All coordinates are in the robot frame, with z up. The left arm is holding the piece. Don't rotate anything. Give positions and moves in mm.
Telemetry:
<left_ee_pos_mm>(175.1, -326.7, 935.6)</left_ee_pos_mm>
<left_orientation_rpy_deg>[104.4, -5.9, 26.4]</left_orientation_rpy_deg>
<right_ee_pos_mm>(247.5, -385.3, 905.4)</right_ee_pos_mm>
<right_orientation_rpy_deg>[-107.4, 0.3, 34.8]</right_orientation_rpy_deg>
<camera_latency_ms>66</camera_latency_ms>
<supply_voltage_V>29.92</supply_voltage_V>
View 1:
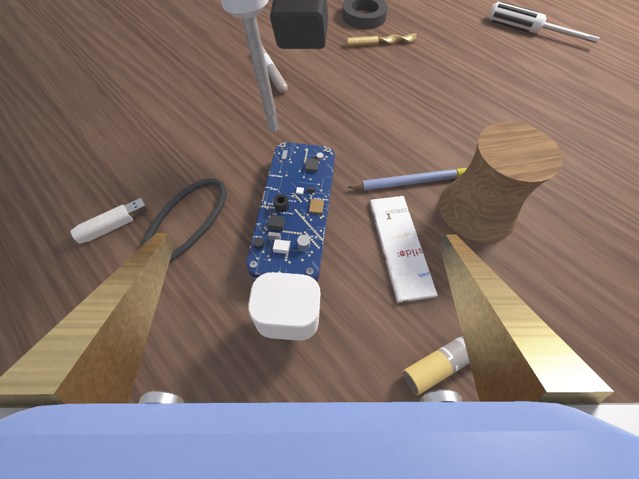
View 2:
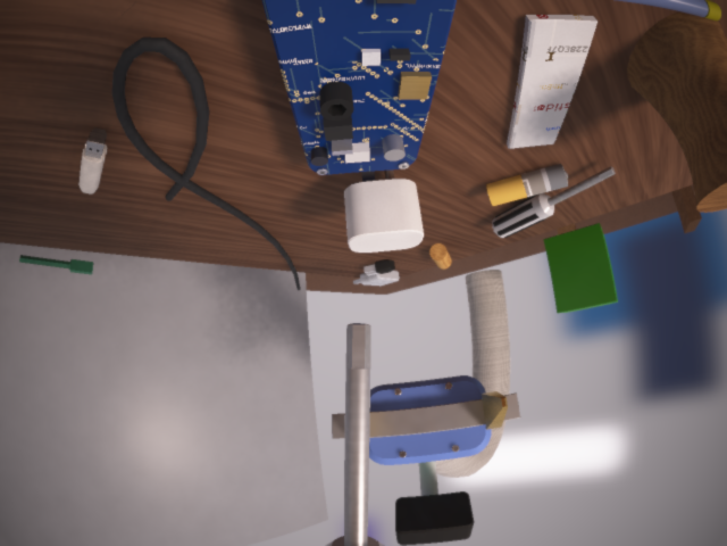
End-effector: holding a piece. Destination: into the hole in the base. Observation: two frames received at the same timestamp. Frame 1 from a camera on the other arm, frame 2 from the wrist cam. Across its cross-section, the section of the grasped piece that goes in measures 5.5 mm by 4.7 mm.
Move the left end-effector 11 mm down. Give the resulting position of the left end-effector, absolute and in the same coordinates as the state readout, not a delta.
(175.1, -326.7, 924.6)
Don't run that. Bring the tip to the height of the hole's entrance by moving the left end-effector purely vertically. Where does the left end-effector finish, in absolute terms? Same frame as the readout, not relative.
(175.1, -326.7, 875.3)
